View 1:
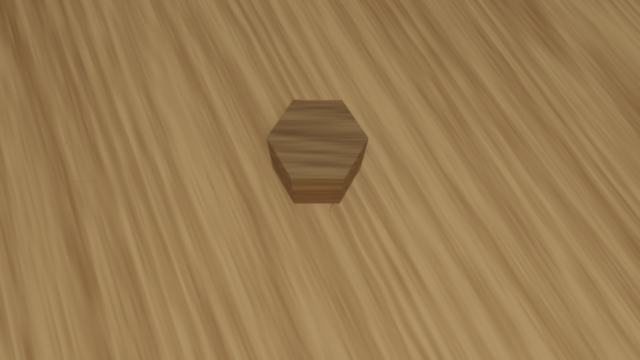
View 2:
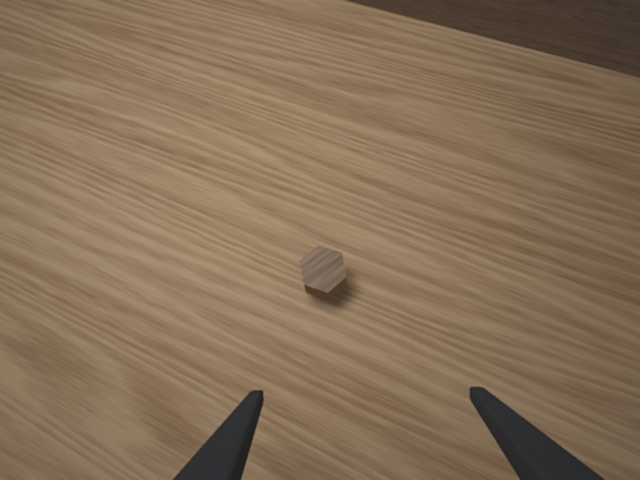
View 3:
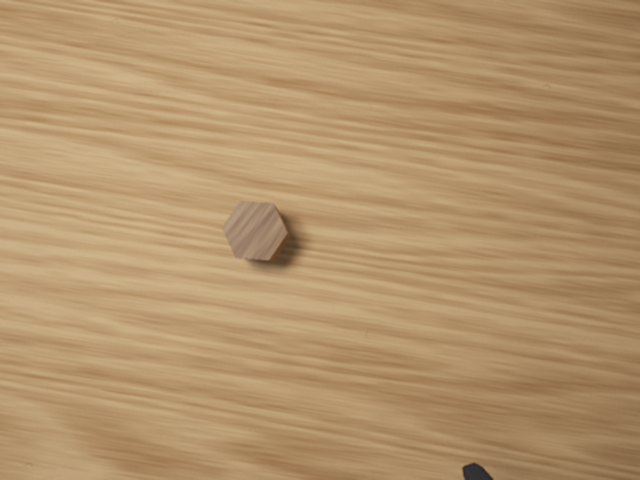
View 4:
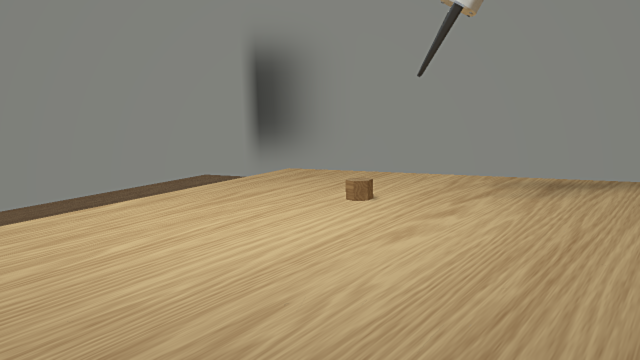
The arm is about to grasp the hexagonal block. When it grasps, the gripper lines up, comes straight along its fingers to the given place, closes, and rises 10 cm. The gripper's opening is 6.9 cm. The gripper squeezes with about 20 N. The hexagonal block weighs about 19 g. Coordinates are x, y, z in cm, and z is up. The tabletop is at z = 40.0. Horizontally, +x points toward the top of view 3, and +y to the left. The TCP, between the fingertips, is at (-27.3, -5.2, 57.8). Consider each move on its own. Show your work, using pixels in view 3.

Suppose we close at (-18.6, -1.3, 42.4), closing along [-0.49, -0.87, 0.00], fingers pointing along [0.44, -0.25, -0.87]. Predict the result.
Open fingertips: (213, 196) and (308, 249)
Their height above the table: 2.4 cm
Way in: clear.
The fingers overlap it by 0.8 cm from their tips.
Width at the pads: 3.5 cm
Once gripped, the pads press on it about 5° from head-on.
Weight: about 19 g
Center of mass: (258, 232)
The pads can hold that.
Answer: It's held firmly, and lifts cleanly.

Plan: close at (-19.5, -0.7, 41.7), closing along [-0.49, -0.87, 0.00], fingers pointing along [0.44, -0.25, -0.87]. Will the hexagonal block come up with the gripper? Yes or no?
Open fingertips: (207, 212) and (299, 264)
Their height above the table: 1.7 cm
Way in: clear.
The fingers overlap it by 1.6 cm from their tips.
Width at the pads: 3.5 cm
Once gripped, the pads press on it head-on.
Weight: about 19 g
Center of mass: (258, 232)
The pads can hold that.
Answer: Yes
